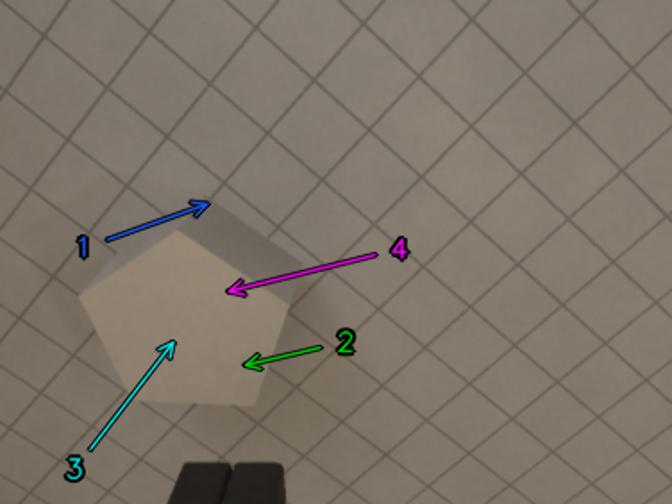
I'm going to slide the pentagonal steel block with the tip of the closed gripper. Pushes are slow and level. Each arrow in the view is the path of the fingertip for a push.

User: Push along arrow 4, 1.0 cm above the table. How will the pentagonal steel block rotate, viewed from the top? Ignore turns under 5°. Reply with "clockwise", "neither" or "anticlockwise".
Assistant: neither
